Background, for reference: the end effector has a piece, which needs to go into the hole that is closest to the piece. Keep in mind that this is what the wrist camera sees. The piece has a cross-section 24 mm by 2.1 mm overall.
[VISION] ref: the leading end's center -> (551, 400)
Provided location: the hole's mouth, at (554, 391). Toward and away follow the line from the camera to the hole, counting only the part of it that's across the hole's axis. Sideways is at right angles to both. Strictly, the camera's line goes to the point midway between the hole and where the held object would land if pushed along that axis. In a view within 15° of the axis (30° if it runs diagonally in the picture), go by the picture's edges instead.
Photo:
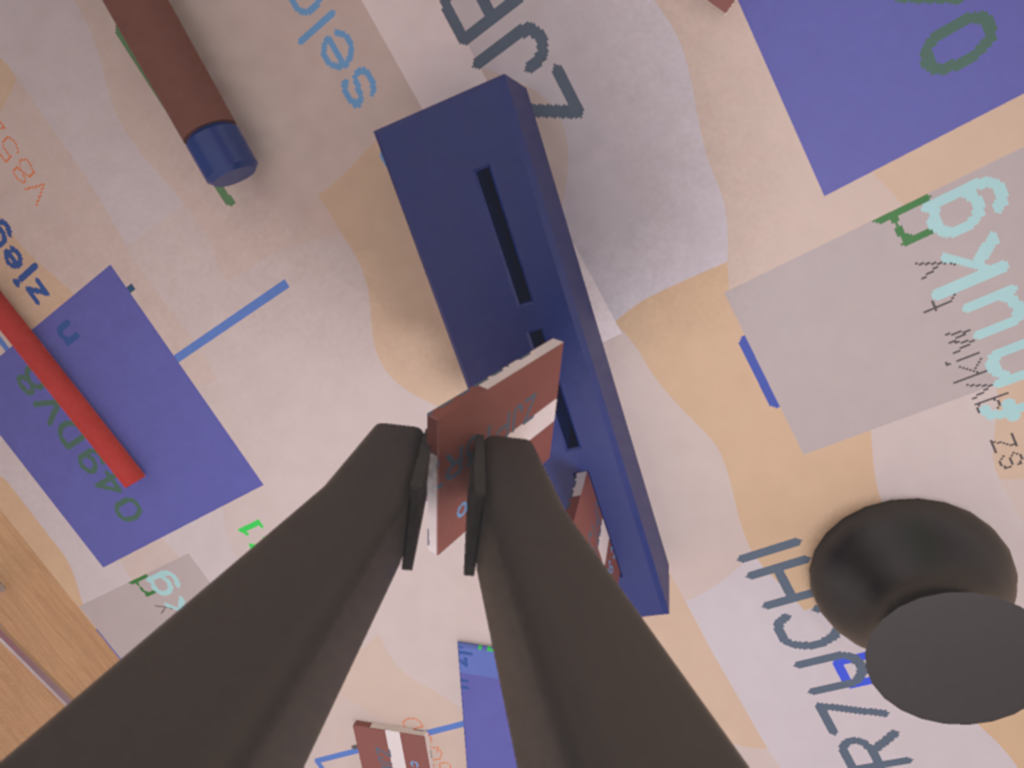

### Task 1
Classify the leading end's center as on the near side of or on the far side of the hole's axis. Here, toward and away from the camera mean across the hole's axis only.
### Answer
Near side
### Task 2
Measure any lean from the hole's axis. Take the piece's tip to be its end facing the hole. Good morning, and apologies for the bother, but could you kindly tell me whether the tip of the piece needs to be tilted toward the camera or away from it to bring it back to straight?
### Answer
Away
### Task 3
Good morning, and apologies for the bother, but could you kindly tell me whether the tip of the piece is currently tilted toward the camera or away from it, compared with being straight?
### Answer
Toward
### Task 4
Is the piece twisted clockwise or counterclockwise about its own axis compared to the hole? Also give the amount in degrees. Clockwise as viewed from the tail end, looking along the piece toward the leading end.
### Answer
27° clockwise
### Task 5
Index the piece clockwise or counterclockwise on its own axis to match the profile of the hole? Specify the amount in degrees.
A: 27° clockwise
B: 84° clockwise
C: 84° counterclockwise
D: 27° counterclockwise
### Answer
D
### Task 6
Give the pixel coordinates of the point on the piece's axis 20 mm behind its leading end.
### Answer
(484, 450)
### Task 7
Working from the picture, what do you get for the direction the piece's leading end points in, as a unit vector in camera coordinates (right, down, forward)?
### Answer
[0.57, -0.37, 0.74]
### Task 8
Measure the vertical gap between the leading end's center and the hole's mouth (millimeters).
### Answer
6.7
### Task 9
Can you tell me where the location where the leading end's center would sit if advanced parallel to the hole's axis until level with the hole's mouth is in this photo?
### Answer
(557, 388)
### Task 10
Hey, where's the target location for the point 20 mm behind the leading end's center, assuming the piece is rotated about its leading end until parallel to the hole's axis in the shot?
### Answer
(527, 448)
